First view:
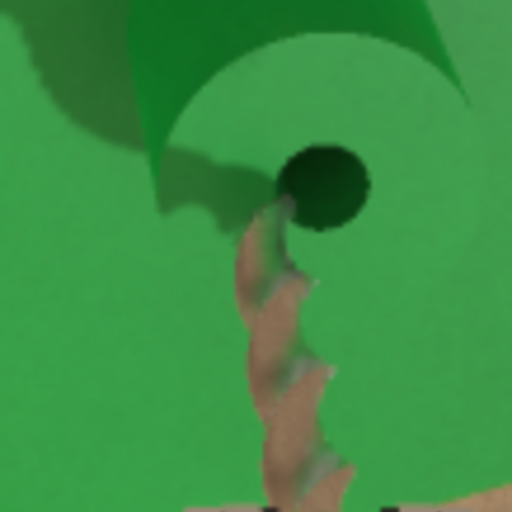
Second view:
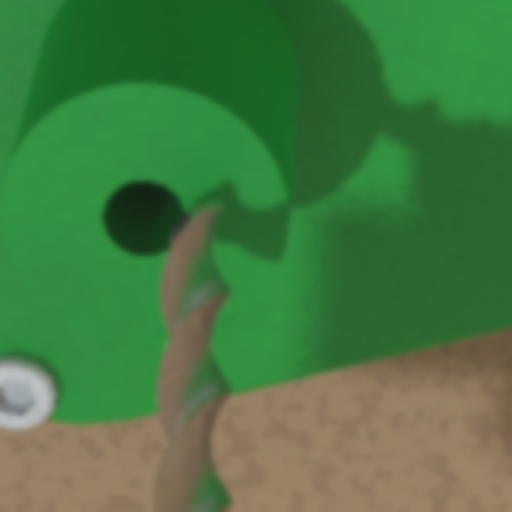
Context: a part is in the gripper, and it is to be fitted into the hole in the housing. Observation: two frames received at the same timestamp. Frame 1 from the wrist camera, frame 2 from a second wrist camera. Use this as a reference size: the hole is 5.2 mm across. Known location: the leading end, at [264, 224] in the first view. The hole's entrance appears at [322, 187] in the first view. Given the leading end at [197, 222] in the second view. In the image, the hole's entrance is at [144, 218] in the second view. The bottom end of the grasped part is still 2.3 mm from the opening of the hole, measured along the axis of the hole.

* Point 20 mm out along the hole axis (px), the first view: [376, 365]
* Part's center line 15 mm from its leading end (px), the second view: [195, 354]
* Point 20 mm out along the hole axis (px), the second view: [118, 373]
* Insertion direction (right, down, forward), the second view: [0.06, -0.54, 0.84]
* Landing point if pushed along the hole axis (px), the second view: [199, 206]
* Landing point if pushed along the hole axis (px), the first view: [259, 205]

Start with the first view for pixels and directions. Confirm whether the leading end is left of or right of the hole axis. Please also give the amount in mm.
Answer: 3.6 mm left

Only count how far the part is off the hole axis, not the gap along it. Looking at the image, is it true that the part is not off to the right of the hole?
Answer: Yes

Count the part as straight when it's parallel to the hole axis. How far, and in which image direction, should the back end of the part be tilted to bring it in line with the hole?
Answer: 2° to the right

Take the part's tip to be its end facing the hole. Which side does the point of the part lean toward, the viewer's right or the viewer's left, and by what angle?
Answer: The viewer's right, 2°

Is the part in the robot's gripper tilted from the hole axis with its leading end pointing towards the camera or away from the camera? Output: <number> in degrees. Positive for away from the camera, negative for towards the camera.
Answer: 5

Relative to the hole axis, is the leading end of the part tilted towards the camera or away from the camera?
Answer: Away
